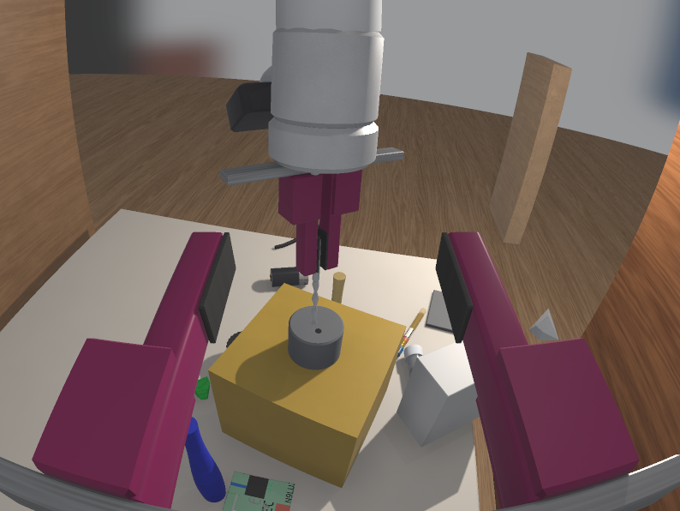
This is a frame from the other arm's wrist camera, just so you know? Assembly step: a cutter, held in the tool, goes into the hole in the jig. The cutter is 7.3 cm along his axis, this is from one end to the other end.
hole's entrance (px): [318, 330]
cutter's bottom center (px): [314, 323]
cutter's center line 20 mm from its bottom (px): [314, 302]
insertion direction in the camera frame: [-0.09, 0.87, 0.49]
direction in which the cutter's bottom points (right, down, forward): [-0.06, 0.92, 0.39]
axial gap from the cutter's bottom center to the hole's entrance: 10 mm
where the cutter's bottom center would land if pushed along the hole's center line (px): [313, 332]

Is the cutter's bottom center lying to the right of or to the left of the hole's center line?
left

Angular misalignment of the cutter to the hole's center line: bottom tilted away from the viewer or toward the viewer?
toward

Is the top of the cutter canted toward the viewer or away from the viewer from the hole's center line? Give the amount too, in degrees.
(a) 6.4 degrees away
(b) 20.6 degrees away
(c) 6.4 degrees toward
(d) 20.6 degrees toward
a

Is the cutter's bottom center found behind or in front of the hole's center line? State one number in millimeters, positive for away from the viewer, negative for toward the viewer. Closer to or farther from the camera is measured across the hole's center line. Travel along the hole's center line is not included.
-2

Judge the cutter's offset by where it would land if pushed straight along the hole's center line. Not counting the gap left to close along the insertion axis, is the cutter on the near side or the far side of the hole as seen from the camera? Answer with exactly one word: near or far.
near
